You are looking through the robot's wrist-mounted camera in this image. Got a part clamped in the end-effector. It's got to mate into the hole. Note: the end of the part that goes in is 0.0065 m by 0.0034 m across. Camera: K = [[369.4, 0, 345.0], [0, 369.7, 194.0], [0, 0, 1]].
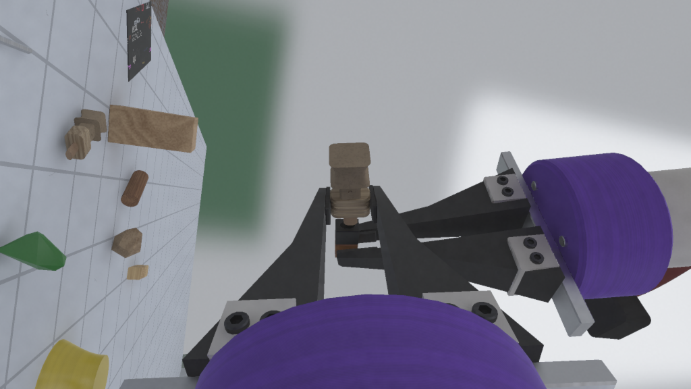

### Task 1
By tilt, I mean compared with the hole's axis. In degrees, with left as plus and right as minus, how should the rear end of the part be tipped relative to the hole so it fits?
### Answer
-3°

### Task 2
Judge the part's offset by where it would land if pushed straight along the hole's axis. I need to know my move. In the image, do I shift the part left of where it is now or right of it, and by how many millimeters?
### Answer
Left of it, 1.4 mm

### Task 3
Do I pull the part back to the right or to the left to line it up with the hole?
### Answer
left
